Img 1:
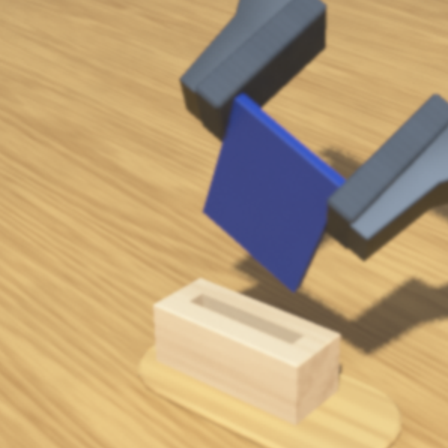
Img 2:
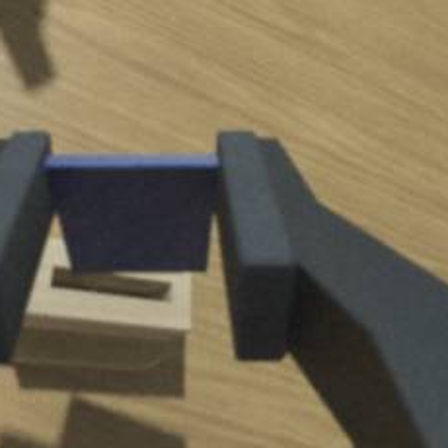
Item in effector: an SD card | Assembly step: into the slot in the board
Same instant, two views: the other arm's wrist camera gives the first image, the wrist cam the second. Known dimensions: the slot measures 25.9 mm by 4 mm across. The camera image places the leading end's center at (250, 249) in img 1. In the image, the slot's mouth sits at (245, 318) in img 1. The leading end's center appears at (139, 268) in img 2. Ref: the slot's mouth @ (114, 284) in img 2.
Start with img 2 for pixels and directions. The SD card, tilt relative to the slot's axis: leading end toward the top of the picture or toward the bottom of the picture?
Down
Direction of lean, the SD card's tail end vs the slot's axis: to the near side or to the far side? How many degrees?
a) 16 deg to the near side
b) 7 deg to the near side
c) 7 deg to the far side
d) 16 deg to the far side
a
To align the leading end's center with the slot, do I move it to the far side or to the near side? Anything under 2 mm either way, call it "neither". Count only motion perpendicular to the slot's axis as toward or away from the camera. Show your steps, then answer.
Img 2: leading end at (139, 268), slot at (114, 284)
Img 1: leading end at (250, 249), slot at (245, 318)
Let g be the gap along the axis, d the offset away from img 2's camera, and s the offset downward in img 2
s ≈ -0.4 mm
In img 2 it looks 5.2 mm out along the axis: 0.4 g + 0.91 d = 5.2
In img 1 it looks 13.0 mm out along the axis: 0.85 g + 0.06 d + 0.52 s = 13.0
Solving: g = 15.6 mm, d = -1.2 mm
So: neither
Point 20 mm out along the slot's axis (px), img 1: (244, 227)
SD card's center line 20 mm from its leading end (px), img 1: (274, 184)
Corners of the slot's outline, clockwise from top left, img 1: (188, 301), (202, 293), (304, 335), (291, 344)
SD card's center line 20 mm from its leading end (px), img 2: (135, 207)
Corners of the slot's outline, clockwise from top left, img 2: (52, 265), (172, 282), (171, 303), (49, 287)
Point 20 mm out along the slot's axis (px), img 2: (156, 261)
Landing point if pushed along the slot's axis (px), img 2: (108, 285)
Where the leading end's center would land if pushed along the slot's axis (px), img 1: (251, 319)
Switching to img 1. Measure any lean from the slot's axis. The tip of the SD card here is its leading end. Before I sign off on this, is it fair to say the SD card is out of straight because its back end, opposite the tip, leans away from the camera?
No
